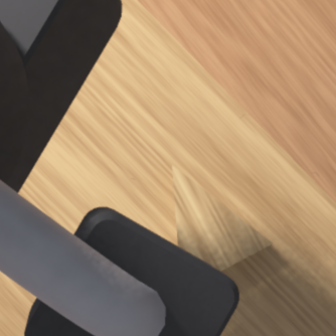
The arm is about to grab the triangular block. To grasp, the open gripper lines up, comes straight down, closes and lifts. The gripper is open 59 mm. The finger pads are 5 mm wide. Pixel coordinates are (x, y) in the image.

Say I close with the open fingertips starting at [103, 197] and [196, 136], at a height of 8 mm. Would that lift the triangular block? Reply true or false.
false
